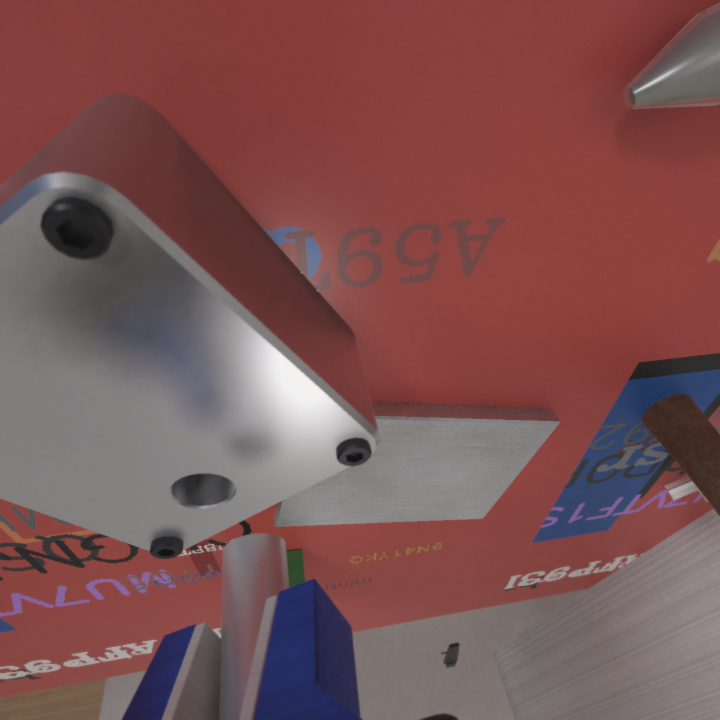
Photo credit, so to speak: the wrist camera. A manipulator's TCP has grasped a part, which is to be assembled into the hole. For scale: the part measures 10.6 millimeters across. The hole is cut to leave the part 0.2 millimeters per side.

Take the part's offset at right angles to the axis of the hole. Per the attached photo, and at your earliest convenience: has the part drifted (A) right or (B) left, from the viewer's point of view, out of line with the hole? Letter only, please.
A
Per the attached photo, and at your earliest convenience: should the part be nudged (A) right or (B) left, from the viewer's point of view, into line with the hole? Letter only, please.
B
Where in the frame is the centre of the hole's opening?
(203, 491)
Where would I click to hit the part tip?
(254, 548)
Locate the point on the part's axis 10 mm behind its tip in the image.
(256, 610)
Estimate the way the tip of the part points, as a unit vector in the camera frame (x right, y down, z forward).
[-0.19, -0.68, 0.70]
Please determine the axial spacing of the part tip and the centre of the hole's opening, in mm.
11.0 mm
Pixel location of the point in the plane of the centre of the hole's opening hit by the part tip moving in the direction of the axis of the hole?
(254, 492)
